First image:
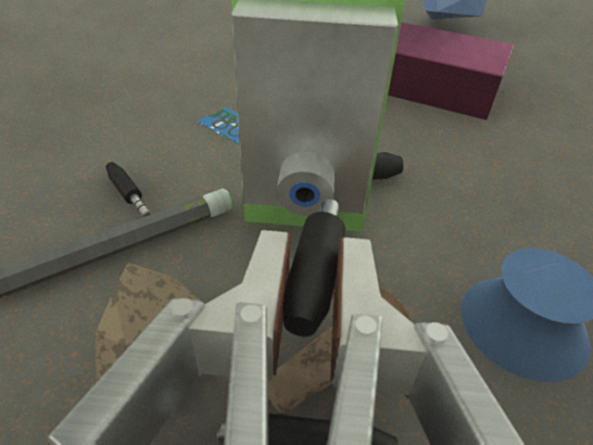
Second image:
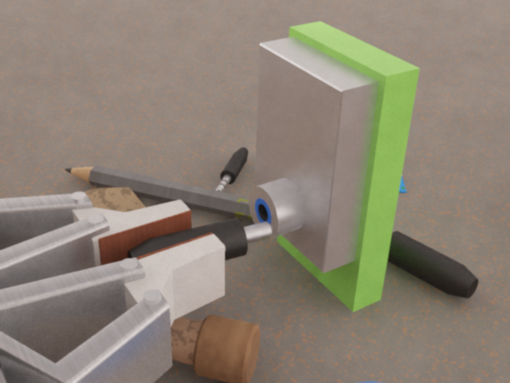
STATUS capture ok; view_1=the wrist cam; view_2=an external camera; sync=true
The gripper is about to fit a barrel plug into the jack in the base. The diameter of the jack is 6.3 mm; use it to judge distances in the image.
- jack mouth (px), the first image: (304, 194)
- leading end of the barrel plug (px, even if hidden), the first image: (330, 204)
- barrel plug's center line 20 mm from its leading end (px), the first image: (319, 248)
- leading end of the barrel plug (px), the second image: (270, 229)
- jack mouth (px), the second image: (263, 212)
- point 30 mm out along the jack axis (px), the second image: (184, 238)
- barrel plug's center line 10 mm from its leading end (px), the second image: (242, 236)
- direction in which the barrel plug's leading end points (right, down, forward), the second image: [0.91, -0.20, 0.38]
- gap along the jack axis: 3 mm
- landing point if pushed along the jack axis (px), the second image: (276, 226)
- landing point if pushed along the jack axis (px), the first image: (330, 199)

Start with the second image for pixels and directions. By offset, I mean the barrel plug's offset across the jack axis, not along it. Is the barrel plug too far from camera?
No

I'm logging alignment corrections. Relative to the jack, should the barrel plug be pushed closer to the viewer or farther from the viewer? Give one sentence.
It should be pushed farther from the viewer.

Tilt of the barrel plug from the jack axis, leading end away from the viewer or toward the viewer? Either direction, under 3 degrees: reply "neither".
toward

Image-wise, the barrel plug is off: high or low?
Low

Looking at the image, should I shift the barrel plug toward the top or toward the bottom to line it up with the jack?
Shift it toward the top of the image.

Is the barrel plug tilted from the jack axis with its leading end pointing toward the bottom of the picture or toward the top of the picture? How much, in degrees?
5 degrees down

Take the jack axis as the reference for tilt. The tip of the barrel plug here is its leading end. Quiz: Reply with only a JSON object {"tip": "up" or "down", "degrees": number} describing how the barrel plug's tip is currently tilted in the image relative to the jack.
{"tip": "down", "degrees": 5}

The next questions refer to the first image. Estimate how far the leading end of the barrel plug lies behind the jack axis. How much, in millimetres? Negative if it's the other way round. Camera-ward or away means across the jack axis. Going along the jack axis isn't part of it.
1
